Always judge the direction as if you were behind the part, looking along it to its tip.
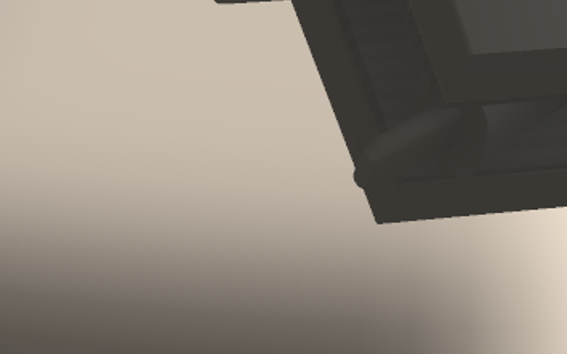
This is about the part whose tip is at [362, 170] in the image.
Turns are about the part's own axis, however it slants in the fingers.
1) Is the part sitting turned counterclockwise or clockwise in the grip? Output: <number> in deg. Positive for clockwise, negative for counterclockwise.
10
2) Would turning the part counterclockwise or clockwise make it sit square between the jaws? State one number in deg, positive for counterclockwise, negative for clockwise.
10
